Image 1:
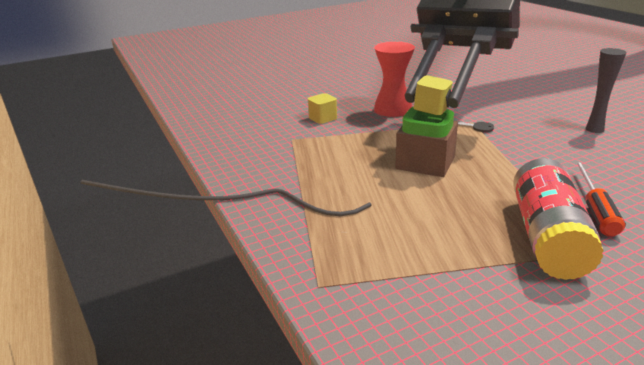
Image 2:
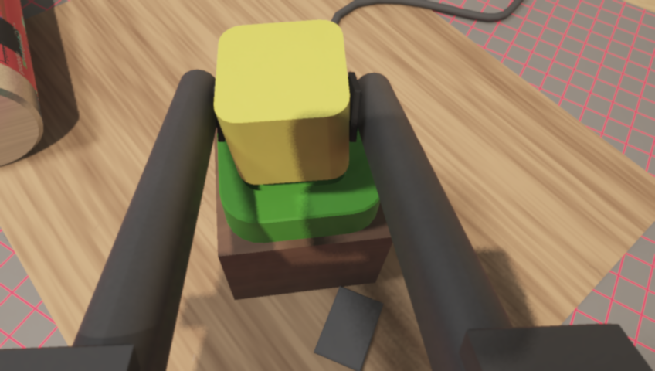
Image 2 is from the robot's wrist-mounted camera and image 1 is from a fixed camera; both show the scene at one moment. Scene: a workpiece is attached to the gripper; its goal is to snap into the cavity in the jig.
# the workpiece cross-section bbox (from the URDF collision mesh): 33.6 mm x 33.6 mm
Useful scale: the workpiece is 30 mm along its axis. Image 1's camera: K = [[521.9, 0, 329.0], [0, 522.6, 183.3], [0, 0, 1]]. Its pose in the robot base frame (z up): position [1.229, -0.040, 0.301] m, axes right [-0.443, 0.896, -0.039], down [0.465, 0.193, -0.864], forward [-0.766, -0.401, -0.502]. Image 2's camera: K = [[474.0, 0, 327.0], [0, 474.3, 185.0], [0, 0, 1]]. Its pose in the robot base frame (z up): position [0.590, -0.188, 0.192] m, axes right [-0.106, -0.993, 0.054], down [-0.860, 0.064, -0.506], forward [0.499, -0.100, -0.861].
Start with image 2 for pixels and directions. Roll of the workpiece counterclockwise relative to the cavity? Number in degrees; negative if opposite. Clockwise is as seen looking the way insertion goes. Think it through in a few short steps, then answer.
Across its bottom, its midline runs from (239, 139) to (346, 131)
Matched to the cavity, that would run from (239, 142) to (345, 128)
So it's rolled about 5° clockwise
Final answer: -5
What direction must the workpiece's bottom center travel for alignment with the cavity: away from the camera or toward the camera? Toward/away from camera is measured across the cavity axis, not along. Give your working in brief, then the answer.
Image 2: bottom at (292, 135), cavity at (291, 143)
Image 1: bottom at (431, 107), cavity at (429, 116)
Let g be the gap along the axis, d the offset away from image 2's camera, and s the offset to the right in image 2
s ≈ 0.4 mm
In image 2 it looks 2.4 mm out along the axis: 0.58 g + 0.81 d = 2.4
In image 1 it looks 10.1 mm out along the axis: 0.92 g - 0.37 d + 0.12 s = 10.1
Solving: g = 9.4 mm, d = -3.8 mm
Final answer: away
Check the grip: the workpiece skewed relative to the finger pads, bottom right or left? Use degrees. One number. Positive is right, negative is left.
7
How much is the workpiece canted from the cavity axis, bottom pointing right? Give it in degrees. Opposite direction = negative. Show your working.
Bottom at (292, 135)
20 mm back along its center line: (285, 93)
If it were straight, that would be at (291, 92)
The difference has a component of 6.5 px left
At about 3.63 px/mm, that's 6.5 / 3.63 = 1.8 mm
Its rear end leans asin(1.8 / 20) = 5° that way, so its bottom points right
Final answer: 5
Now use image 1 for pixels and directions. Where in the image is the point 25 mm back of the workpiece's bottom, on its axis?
(434, 86)
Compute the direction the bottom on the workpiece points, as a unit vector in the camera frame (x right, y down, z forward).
[-0.04, 0.85, 0.53]
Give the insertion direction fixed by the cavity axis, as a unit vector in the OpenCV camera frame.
[0.04, 0.86, 0.50]
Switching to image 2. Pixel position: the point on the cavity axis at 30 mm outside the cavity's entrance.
(290, 80)
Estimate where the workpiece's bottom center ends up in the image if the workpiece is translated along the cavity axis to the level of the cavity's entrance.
(292, 152)
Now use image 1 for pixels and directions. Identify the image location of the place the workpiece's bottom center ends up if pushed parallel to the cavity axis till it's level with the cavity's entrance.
(430, 114)
